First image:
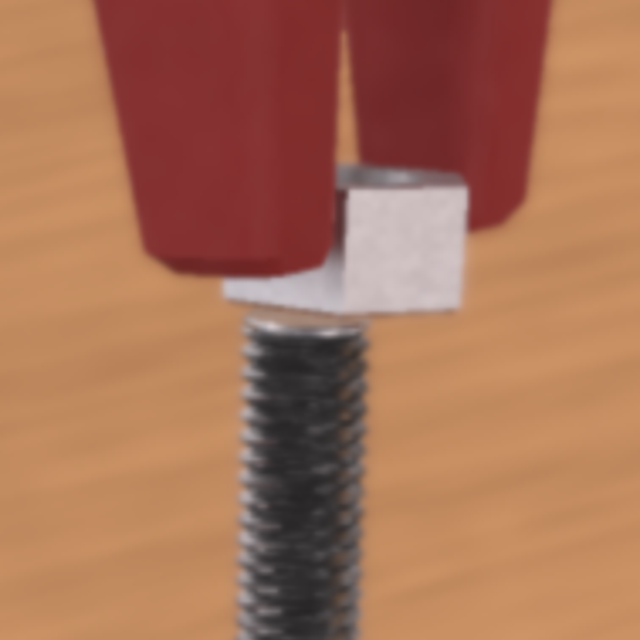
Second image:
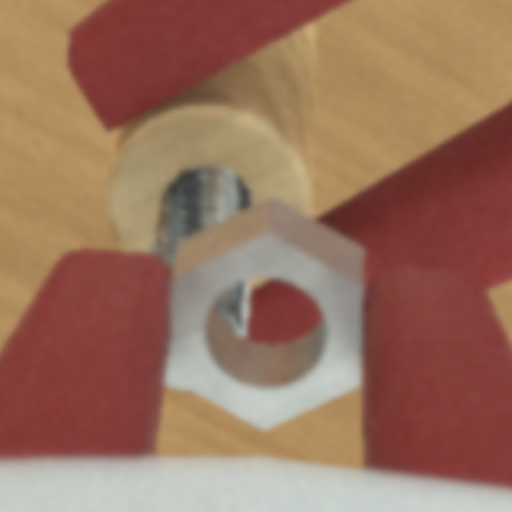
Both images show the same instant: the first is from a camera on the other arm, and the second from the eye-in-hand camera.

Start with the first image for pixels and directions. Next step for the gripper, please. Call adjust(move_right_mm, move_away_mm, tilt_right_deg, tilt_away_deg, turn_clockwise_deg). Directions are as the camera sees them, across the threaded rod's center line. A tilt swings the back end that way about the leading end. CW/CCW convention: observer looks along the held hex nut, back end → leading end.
adjust(-1.4, 5.9, -1, -1, 0)
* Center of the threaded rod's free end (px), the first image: (306, 315)
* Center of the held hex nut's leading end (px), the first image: (340, 299)
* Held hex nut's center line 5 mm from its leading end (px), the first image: (346, 177)
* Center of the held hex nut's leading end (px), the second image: (271, 291)
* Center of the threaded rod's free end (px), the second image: (189, 345)
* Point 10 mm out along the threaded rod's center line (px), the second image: (178, 434)
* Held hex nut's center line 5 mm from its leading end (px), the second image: (265, 332)
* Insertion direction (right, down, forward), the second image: [0.03, -0.39, 0.92]
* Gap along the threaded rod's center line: 2 mm
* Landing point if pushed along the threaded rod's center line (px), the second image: (272, 277)
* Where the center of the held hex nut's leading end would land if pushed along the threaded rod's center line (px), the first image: (339, 342)
